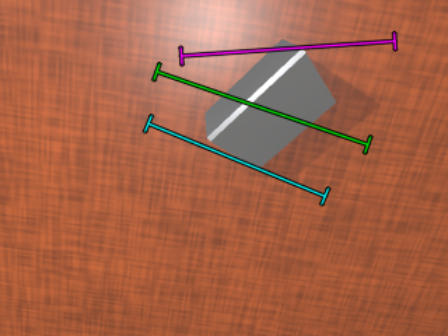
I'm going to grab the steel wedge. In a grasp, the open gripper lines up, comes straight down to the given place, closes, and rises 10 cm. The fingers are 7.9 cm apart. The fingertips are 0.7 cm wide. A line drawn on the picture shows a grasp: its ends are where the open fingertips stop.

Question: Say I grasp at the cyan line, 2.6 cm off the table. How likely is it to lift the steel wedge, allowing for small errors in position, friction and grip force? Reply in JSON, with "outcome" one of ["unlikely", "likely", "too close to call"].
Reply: {"outcome": "unlikely"}
